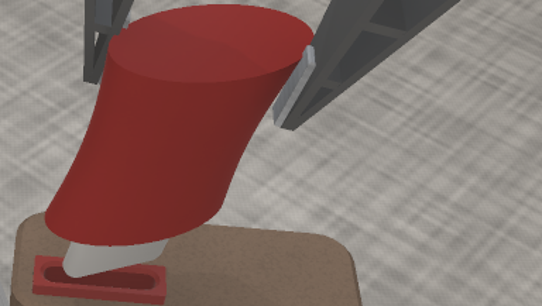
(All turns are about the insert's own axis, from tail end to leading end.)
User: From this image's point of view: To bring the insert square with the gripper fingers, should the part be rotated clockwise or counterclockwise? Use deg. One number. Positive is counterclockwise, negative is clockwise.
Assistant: -29

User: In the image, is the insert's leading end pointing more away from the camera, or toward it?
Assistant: Away

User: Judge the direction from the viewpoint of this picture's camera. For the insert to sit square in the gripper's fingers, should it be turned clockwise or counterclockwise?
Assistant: Clockwise
